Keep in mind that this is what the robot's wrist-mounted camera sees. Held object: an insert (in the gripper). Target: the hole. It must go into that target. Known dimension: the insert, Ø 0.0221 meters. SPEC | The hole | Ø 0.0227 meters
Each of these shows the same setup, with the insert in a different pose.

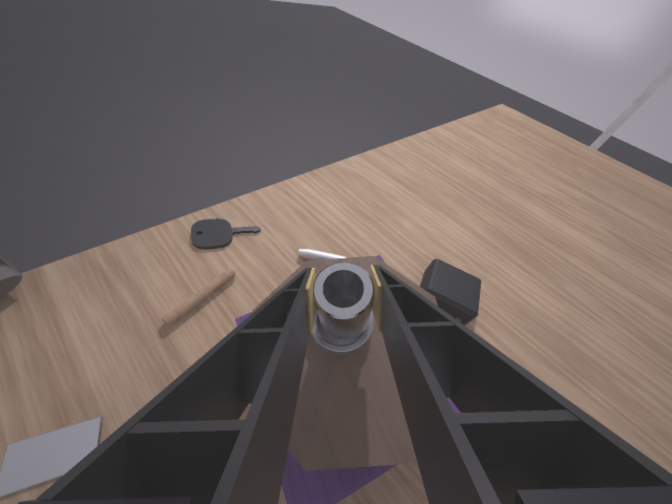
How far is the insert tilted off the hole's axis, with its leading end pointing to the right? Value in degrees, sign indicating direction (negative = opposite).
0.2
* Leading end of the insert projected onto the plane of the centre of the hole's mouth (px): x=344, y=316

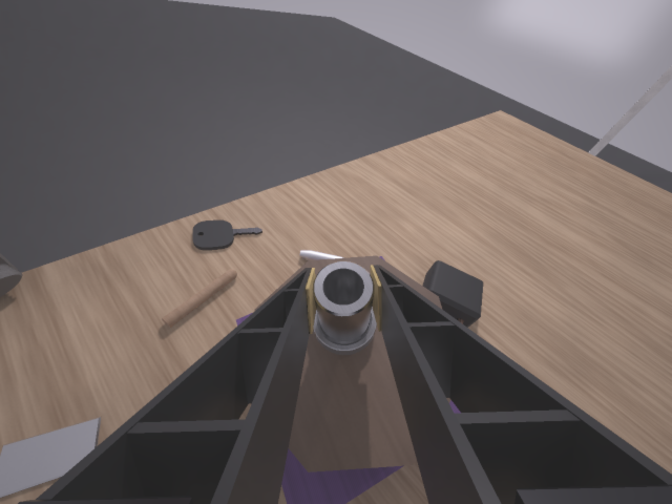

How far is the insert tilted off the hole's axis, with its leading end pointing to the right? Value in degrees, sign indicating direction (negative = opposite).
-0.1
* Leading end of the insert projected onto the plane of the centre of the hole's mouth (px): x=344, y=317

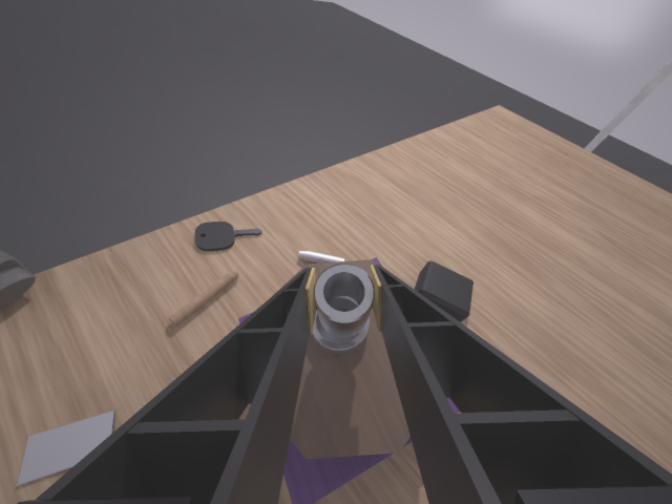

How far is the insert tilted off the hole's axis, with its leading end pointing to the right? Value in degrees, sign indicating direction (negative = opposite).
-0.9
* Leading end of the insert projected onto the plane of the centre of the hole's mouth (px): x=343, y=320

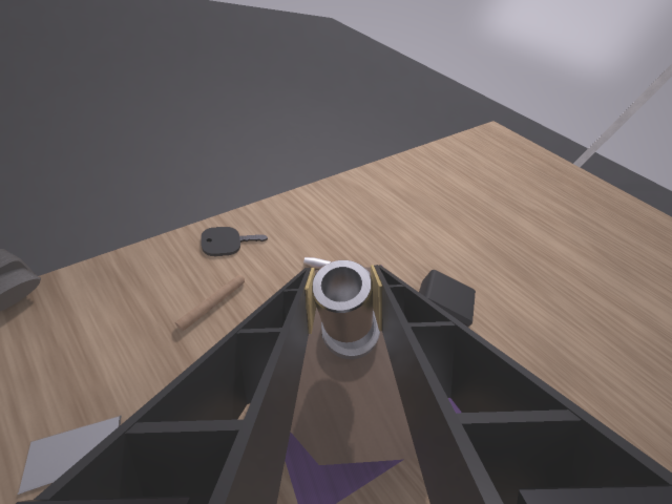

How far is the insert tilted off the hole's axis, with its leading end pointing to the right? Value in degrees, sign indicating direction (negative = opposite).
6.4
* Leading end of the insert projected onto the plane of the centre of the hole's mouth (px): x=346, y=329

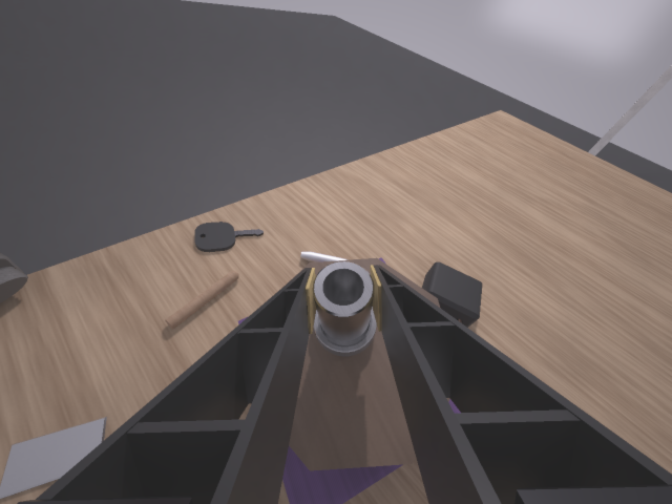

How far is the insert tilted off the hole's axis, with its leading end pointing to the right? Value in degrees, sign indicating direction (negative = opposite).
0.0
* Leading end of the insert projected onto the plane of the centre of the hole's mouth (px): x=344, y=319

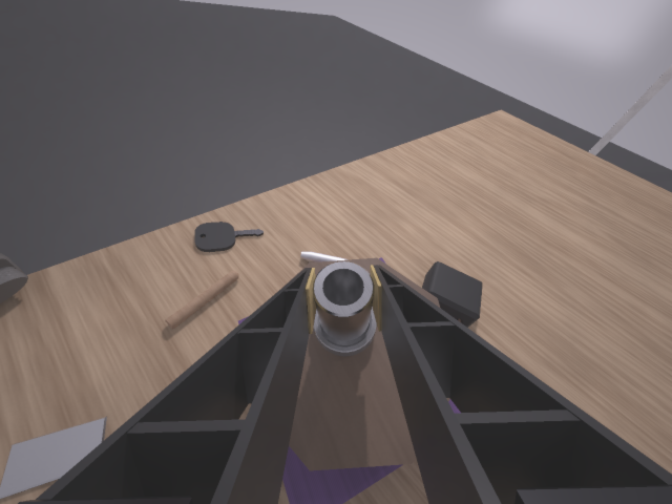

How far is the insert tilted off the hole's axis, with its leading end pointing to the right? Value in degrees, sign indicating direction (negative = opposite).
0.1
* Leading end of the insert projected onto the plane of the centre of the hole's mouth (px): x=344, y=319

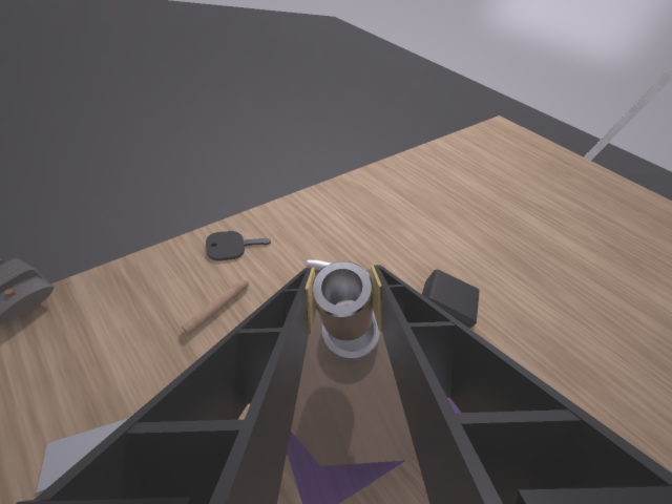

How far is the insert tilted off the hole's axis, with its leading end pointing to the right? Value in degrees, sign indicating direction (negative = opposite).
3.3
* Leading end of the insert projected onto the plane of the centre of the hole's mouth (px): x=347, y=328

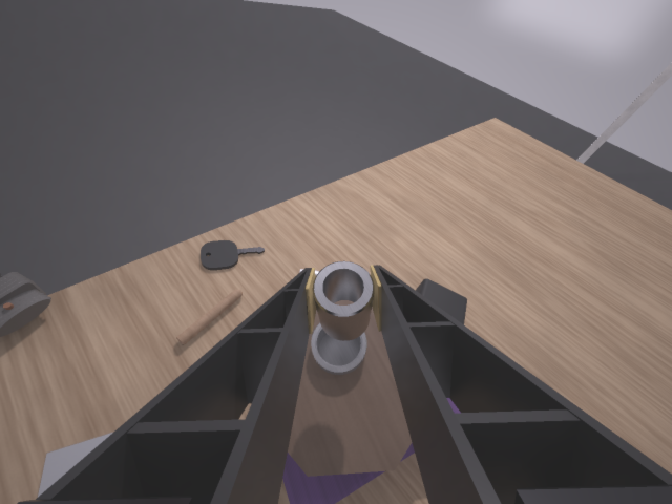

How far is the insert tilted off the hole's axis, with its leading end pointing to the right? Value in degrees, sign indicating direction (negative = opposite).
0.4
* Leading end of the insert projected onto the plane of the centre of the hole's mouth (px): x=344, y=334
